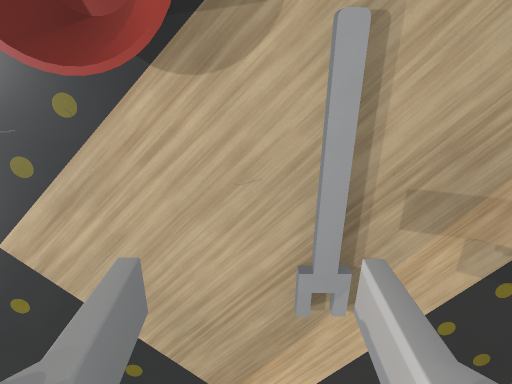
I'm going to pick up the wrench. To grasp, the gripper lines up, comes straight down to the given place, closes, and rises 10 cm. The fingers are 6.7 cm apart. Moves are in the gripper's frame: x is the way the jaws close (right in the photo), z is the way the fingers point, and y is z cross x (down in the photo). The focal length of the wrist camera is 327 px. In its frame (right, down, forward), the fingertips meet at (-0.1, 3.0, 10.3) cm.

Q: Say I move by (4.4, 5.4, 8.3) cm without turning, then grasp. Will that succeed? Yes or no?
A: Yes

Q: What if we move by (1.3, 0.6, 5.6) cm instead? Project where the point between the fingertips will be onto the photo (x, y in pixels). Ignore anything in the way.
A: (279, 219)

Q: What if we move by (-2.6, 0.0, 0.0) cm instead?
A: (169, 286)
